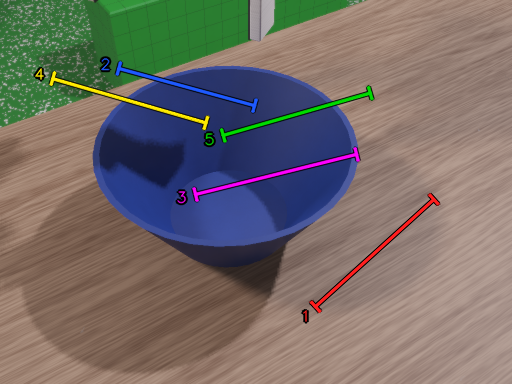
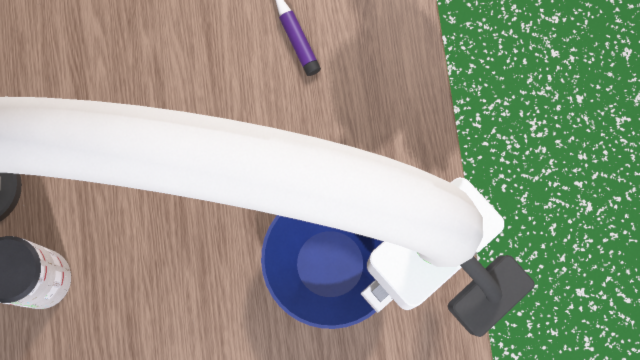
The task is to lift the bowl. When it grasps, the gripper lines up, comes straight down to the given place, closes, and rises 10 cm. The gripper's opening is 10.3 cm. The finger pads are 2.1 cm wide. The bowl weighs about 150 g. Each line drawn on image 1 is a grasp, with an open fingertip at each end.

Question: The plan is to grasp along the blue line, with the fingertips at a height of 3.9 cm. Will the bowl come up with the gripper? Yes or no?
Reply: No
